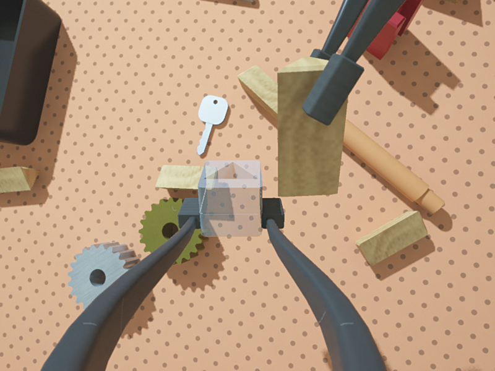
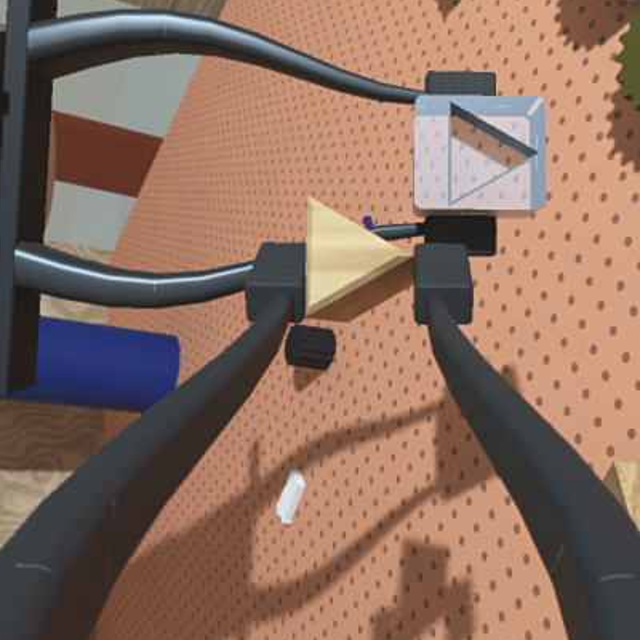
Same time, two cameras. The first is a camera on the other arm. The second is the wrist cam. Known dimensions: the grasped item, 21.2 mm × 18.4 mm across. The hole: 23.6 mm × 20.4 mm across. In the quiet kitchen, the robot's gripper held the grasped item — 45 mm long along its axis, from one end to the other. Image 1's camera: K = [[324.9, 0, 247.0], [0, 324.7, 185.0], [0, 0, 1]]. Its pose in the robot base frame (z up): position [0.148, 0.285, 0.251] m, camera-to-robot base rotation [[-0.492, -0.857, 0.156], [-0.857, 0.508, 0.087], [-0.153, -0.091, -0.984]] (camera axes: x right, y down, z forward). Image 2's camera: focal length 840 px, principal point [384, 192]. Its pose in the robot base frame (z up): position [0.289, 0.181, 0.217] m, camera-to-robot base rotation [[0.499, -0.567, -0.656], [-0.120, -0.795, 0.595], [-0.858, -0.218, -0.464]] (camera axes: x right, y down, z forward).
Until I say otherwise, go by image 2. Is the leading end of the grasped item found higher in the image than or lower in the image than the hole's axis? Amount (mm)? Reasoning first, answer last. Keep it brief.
Tip at [376, 275], hole at [480, 151]
Gap along the axis ≈ 3.6 mm
Pushed straight in, it lands at [376, 275]
Its miss has a component of 123.1 px toward the bottom of the picture
Scale that way ≈ 4.35 px/mm
Offset = 123.1 / 4.35 = 28.3 mm
Answer: 28.3 mm lower
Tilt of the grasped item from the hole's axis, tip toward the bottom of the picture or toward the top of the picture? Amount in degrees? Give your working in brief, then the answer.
Tip at [376, 275]
30 mm back along its center line: [354, 263]
If it were straight, that would be at [371, 272]
The difference has a component of 8.7 px toward the top of the picture
At about 5.33 px/mm, that's 8.7 / 5.33 = 1.6 mm
Its rear end leans asin(1.6 / 30) = 3° that way, so its tip points toward the bottom of the picture
Answer: 3° down
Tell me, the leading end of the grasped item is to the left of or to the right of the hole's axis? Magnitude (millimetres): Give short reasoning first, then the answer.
Tip at [376, 275], hole at [480, 151]
Gap along the axis ≈ 3.6 mm
Pushed straight in, it lands at [376, 275]
Its miss has a component of 103.8 px to the left
Scale that way ≈ 4.37 px/mm
Offset = 103.8 / 4.37 = 23.8 mm
Answer: 23.8 mm left
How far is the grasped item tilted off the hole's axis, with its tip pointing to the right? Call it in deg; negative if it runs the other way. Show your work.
Tip at [376, 275]
30 mm back along its center line: [354, 263]
If it were straight, that would be at [371, 272]
The difference has a component of 17.5 px to the left
At about 5.31 px/mm, that's 17.5 / 5.31 = 3.3 mm
Its rear end leans asin(3.3 / 30) = 6° that way, so its tip points to the right
Answer: 6
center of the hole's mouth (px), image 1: [231, 172]
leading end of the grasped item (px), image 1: [304, 188]
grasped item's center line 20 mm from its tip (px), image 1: [307, 139]
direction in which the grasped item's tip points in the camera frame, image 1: [0.05, 0.85, 0.52]
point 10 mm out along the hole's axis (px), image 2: [484, 144]
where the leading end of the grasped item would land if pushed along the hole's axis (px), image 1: [304, 197]
